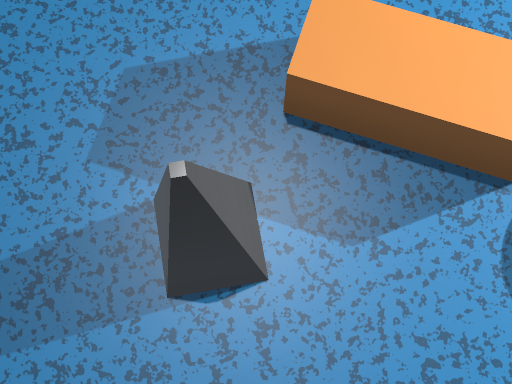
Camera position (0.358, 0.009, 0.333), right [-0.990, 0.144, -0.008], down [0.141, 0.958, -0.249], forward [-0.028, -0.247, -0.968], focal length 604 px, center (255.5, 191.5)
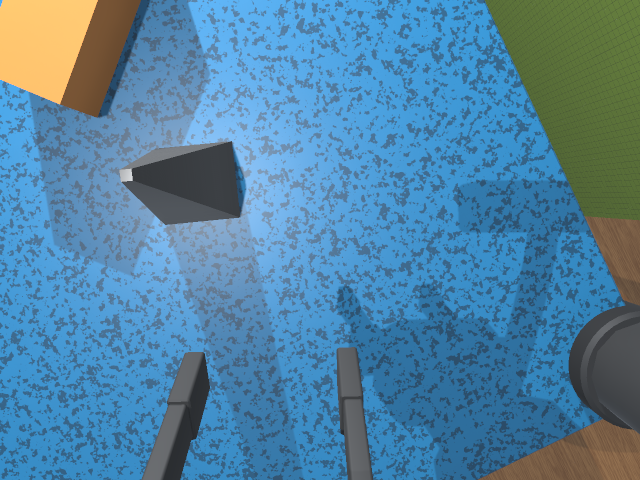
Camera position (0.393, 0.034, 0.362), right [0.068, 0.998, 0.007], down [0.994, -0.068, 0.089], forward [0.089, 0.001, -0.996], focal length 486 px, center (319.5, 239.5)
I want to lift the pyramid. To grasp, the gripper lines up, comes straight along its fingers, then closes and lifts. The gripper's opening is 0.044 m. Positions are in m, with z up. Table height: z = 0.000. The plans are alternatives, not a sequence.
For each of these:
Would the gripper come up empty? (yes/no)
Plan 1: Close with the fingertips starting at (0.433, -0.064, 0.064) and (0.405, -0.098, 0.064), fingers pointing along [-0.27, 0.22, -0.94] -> yes
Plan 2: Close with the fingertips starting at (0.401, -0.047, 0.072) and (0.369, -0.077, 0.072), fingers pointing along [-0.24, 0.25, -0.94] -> yes
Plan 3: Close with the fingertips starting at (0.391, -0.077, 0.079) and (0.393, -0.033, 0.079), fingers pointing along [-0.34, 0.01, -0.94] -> no
